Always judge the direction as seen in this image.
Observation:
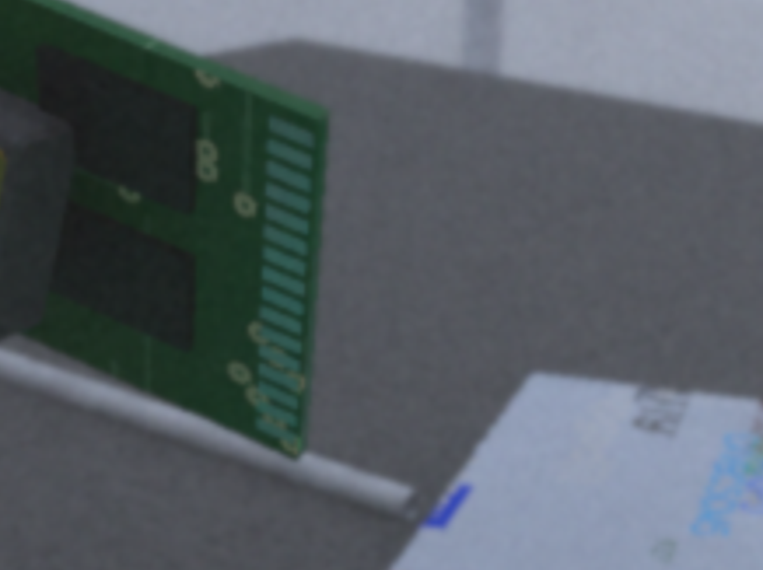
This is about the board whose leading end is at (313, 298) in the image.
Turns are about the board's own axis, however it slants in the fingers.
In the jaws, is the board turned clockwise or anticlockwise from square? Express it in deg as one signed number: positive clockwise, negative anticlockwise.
-19
